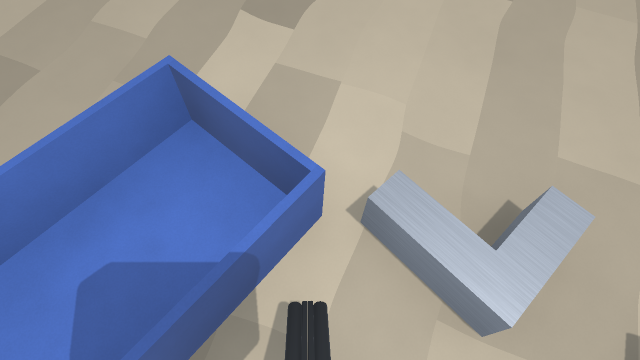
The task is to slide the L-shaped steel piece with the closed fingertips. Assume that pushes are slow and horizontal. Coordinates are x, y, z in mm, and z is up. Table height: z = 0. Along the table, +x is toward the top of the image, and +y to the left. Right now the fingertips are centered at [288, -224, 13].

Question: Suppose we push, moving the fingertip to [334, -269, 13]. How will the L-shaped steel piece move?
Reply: It slides, and turns clockwise by about 20° (seen from above).

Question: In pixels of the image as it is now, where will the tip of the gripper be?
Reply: [407, 214]
